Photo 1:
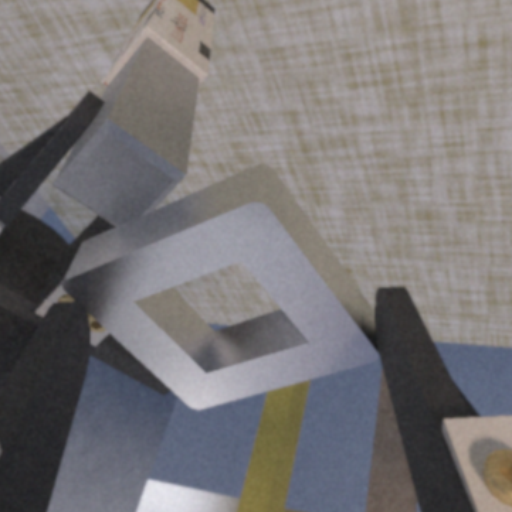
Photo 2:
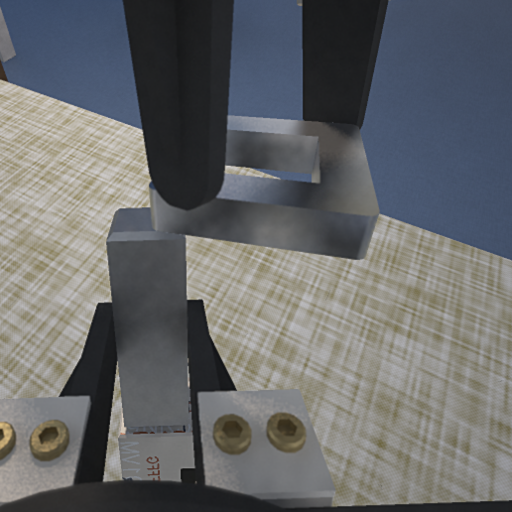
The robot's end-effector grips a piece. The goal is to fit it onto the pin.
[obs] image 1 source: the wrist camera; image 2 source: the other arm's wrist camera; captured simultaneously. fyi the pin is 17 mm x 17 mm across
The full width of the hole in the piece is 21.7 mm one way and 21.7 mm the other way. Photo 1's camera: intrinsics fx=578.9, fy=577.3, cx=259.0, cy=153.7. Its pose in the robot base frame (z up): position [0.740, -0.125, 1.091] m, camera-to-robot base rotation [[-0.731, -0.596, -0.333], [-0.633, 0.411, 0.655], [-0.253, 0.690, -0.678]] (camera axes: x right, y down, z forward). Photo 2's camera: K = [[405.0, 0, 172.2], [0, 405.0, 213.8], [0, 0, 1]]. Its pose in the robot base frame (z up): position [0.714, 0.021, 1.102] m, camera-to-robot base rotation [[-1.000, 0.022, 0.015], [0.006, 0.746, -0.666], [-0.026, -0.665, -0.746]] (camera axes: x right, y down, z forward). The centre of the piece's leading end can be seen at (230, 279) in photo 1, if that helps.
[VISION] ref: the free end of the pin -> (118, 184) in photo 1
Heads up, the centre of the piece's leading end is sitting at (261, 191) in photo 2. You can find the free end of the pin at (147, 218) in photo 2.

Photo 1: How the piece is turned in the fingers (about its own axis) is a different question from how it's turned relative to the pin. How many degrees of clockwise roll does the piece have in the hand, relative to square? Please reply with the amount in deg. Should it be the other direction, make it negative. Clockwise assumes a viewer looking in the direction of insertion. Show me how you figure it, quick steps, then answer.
Across its leading end, its midline runs from (144, 311) to (327, 244)
Square in the fingers, that would run from (123, 274) to (340, 285)
So it's rolled about 30° counterclockwise
Answer: -30

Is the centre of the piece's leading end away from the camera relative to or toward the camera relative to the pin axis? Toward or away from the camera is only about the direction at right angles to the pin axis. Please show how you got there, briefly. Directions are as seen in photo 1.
Photo 1: leading end at (230, 279), pin at (118, 184)
Photo 2: leading end at (261, 191), pin at (147, 218)
Let g be the gap along the axis, d the offset away from photo 1's camera, and s the offset to the right in photo 1
s ≈ 22.2 mm
In photo 1 it looks 10.5 mm out along the axis: 0.51 g + 0.84 d - 0.18 s = 10.5
In photo 2 it looks 4.7 mm out along the axis: 0.92 g - 0.34 d + 0.18 s = 4.7
Solving: g = 5.8 mm, d = 13.7 mm
Answer: away

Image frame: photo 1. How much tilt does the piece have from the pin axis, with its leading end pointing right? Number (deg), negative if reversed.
+7

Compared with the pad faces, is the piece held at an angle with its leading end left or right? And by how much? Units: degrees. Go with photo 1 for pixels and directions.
right, 7°

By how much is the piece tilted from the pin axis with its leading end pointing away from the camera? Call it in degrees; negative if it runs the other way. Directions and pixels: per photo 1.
-10

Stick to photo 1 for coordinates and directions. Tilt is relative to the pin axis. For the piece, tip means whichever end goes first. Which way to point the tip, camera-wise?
Away from the camera.

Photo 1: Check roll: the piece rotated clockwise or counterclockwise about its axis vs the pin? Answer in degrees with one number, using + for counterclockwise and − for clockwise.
-17

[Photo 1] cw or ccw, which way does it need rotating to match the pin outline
ccw

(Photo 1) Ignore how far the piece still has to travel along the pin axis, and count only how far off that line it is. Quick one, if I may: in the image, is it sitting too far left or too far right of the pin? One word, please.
right

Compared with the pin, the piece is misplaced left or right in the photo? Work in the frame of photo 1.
Right
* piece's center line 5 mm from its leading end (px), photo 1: (226, 301)
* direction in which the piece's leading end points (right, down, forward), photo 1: [0.09, -0.57, 0.82]
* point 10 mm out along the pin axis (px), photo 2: (145, 176)
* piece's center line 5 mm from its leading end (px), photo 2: (263, 171)
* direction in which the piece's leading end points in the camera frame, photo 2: [0.03, 0.83, 0.56]
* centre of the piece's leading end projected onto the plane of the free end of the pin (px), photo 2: (260, 215)
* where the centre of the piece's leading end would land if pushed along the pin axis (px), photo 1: (229, 260)

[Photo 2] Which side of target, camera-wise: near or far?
Far.

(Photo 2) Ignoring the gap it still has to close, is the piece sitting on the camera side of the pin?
No
